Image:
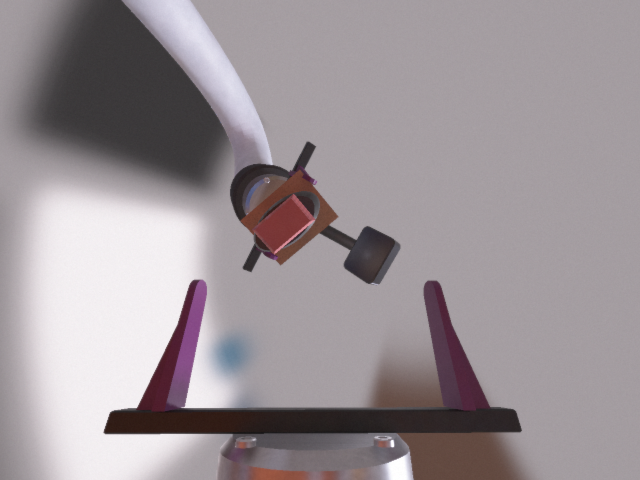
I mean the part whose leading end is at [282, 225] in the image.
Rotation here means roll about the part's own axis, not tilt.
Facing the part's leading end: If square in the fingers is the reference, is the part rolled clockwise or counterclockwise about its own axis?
Clockwise
